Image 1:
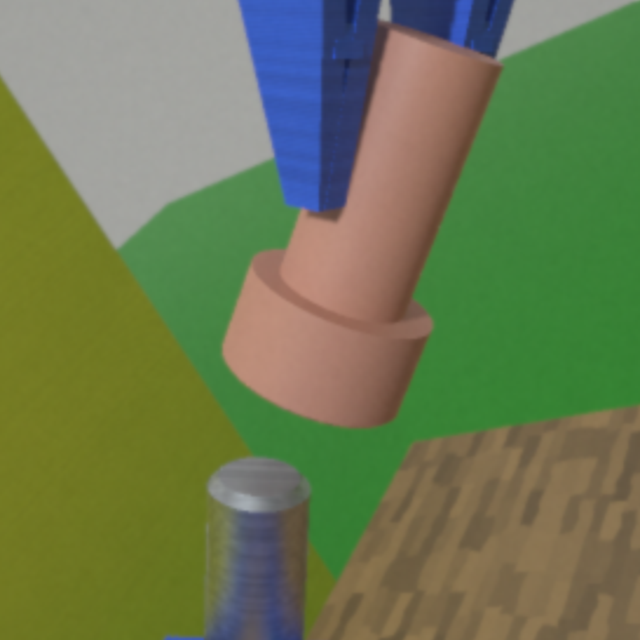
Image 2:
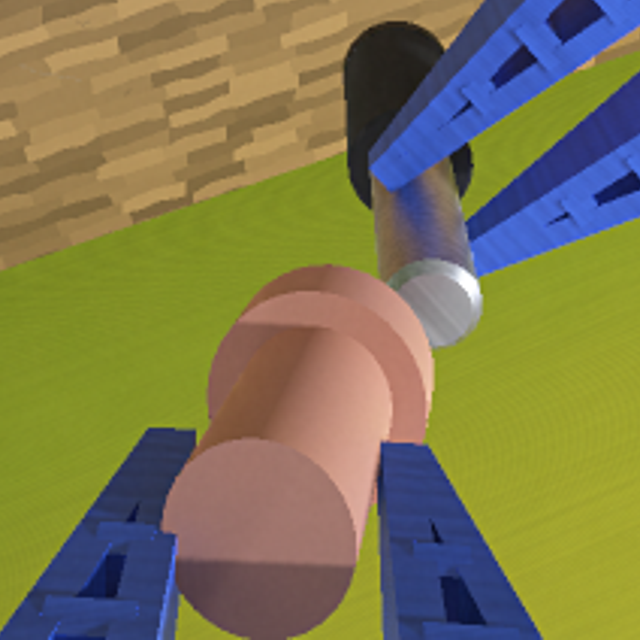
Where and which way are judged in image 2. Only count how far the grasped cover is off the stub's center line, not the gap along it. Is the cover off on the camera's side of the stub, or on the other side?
the other side

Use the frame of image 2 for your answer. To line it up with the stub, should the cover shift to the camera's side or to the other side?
the camera's side

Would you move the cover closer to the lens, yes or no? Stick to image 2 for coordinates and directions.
Yes

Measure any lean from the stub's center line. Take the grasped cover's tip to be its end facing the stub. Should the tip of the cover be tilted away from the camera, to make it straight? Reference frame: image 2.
No

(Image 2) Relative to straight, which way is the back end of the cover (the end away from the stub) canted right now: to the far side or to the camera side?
Camera side

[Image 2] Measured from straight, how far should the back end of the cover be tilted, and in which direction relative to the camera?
16°, away from the camera

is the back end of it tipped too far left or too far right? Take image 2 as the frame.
left

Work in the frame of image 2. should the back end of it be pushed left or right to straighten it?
right

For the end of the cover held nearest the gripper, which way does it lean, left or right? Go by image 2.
left

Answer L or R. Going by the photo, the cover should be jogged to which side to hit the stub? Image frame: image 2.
R

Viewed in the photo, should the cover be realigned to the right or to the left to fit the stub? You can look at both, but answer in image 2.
Right
